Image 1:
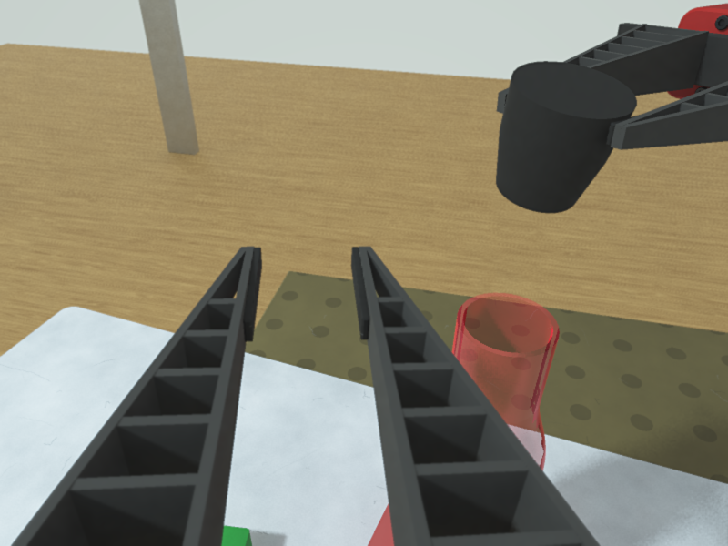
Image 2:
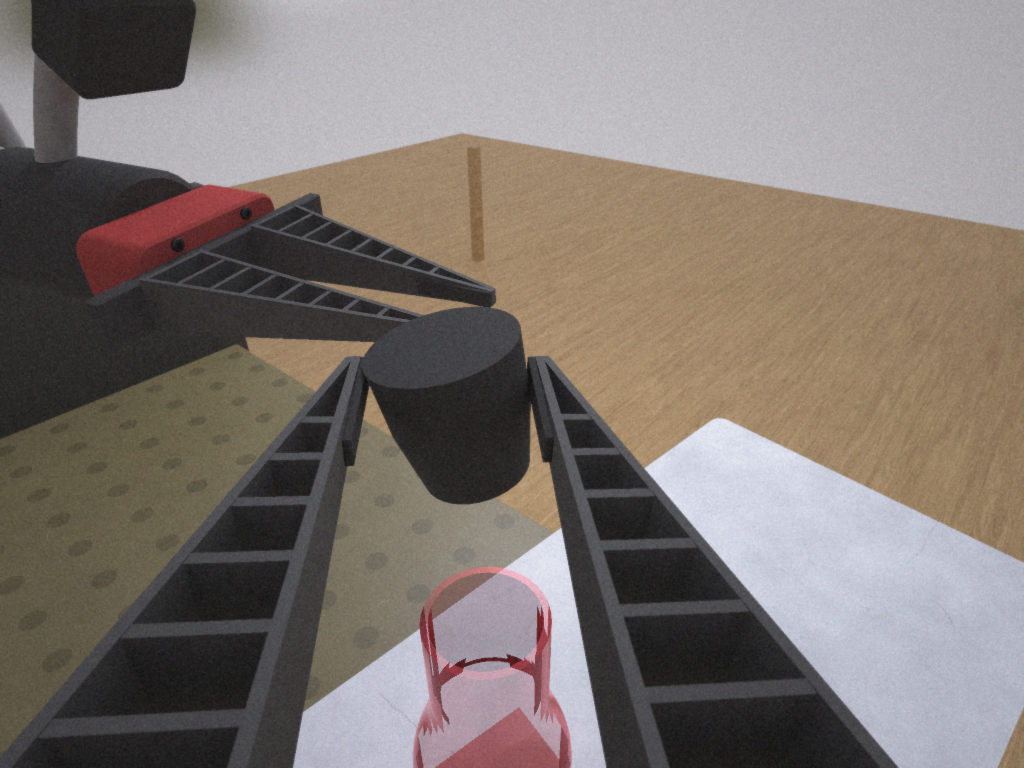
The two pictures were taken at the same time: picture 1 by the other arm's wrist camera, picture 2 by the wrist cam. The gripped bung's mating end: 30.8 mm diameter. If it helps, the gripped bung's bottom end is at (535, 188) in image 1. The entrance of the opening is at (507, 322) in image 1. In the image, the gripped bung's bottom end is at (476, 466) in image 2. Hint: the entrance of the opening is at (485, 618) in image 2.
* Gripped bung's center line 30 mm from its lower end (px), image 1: (570, 95)
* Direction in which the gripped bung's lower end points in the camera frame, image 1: [-0.09, 0.72, 0.69]
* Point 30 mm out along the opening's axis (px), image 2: (481, 540)
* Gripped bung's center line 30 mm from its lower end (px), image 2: (444, 353)
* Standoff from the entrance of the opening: 53.3 mm
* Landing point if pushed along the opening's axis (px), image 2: (484, 617)
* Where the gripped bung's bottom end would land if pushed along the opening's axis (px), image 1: (507, 323)

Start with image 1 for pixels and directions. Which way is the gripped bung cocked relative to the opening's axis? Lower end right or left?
Left

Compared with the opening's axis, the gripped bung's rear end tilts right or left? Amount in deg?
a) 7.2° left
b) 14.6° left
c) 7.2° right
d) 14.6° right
c

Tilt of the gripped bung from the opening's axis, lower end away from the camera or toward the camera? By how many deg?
Away, 7.8°

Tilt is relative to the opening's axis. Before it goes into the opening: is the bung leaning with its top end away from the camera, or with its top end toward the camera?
toward

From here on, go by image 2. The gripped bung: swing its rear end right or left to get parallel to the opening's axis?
Right
